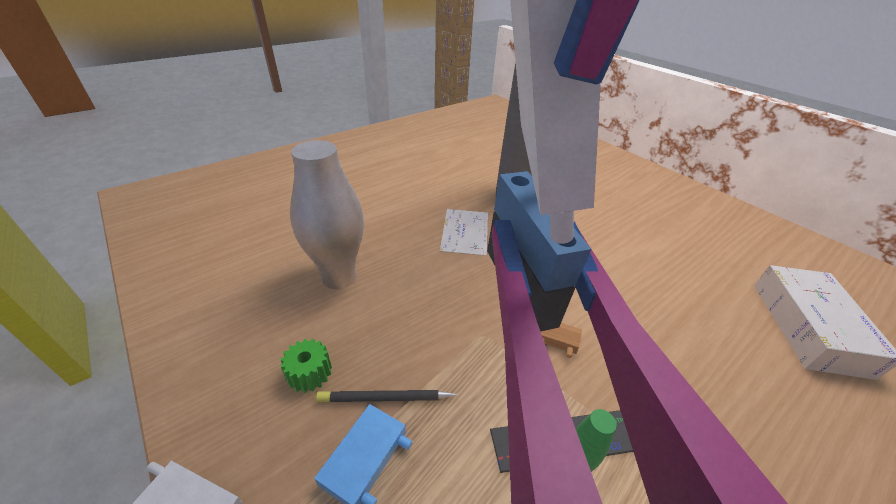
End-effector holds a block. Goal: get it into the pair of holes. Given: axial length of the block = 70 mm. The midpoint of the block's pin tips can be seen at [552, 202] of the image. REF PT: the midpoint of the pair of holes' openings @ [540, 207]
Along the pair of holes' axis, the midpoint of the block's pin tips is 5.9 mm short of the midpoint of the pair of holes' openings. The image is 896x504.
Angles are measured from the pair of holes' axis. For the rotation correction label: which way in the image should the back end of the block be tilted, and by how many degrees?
Right, 14°
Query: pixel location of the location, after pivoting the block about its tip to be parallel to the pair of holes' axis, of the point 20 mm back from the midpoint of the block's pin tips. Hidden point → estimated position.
[571, 136]
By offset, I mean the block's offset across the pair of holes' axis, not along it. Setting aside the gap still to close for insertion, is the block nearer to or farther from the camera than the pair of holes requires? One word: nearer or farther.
nearer
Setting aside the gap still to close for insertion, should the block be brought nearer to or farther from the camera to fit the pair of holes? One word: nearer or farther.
farther
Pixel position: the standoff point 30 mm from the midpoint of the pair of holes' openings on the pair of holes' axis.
[566, 110]
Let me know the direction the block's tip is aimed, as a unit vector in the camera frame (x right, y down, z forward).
[0.21, 0.72, 0.66]
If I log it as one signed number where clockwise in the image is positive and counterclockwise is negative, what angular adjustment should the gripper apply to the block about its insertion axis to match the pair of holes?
-19°
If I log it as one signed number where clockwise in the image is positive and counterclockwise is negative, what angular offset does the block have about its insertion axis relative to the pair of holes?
19°
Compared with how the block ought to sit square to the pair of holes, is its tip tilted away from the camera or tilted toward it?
Away from the camera
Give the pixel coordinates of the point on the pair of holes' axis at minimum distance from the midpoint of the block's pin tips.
[544, 191]
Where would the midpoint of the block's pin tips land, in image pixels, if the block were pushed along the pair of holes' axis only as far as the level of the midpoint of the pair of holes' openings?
[547, 219]
